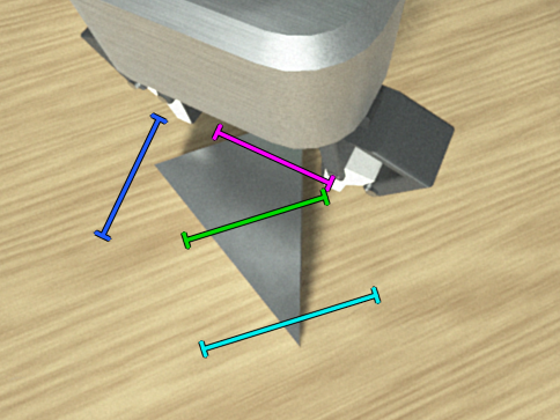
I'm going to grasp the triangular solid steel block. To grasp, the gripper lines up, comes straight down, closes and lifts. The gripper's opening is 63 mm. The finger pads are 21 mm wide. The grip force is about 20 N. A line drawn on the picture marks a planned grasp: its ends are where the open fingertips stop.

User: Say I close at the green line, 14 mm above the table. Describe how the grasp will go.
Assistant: It's held firmly, and lifts cleanly.
